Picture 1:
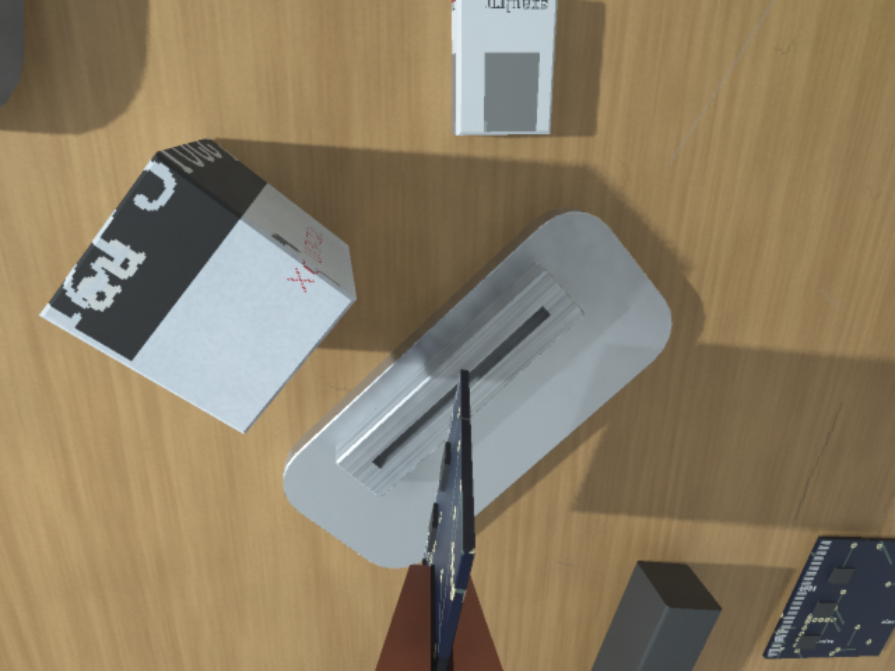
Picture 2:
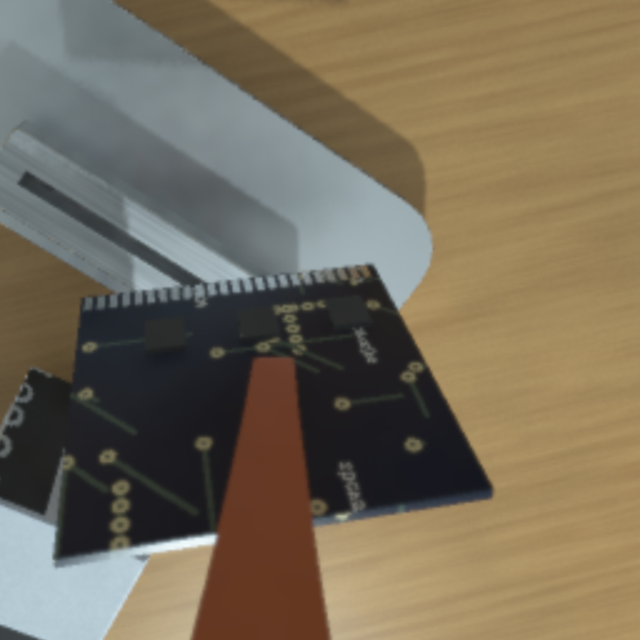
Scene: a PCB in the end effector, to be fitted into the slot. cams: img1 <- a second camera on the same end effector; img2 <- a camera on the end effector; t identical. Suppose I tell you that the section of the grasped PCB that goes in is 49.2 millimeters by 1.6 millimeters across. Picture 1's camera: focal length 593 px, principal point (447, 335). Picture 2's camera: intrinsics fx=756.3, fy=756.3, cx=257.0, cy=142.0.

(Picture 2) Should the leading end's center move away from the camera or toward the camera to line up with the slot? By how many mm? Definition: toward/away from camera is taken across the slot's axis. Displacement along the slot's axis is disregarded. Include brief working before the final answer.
Picture 2: leading end at (230, 283), slot at (144, 253)
Picture 1: leading end at (443, 473), slot at (459, 389)
Let g be the gap along the axis, d the offset away from picture 2's camera, and s the offset to the right in picture 2
s ≈ 15.1 mm
In picture 2 it looks 2.4 mm out along the axis: 0.35 g + 0.92 d - 0.14 s = 2.4
In picture 1 it looks 14.4 mm out along the axis: 0.48 g - 0.55 d + 0.68 s = 14.4
Solving: g = 9.9 mm, d = 1.1 mm
=> Toward, 1.1 mm
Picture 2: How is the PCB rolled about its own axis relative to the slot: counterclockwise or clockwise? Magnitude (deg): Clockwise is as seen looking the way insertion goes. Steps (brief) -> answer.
Across its leading end, its midline runs from (85, 300) to (369, 267)
Matched to the slot, that would run from (106, 217) to (339, 341)
So it's rolled about 38° counterclockwise
=> Counterclockwise, 38°
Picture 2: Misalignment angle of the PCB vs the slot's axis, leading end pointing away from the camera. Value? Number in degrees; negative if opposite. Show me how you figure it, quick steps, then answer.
If it were straight, the PCB would be seen about 23° from end-on
It's seen about 34° from end-on
Its back end leans 34 - 23 = 11° away from the camera, so its leading end points toward the camera
=> -11
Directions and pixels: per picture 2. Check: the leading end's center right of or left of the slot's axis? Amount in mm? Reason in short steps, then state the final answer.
Leading end at (230, 283), slot at (144, 253)
Gap along the axis ≈ 10.0 mm
Pushed straight in, it lands at (228, 262)
Its miss has a component of 84.0 px right
Scale that way ≈ 5.57 px/mm
Offset = 84.0 / 5.57 = 15.1 mm
=> Right, 15.1 mm
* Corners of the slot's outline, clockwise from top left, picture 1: (371, 461), (542, 305), (551, 314), (380, 469)
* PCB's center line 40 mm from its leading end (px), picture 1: (437, 639)
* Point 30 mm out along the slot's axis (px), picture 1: (495, 467)
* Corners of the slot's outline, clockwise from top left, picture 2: (26, 170), (264, 318), (255, 330), (17, 184)
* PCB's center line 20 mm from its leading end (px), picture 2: (246, 360)
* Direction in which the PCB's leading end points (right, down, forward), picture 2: [-0.15, -0.39, 0.91]
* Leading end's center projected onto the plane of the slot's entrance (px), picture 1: (435, 448)
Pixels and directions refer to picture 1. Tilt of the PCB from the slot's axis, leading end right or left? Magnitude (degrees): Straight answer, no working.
Right, 12°
